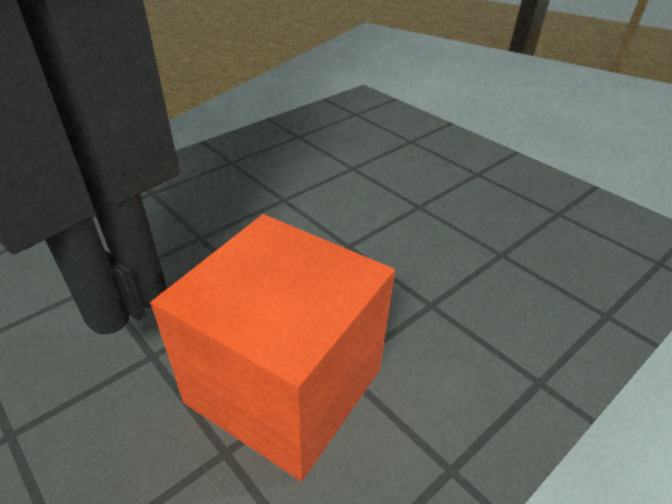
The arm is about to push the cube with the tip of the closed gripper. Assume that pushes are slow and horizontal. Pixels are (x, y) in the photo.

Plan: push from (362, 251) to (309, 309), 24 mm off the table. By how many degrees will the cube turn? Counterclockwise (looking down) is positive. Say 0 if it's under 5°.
0
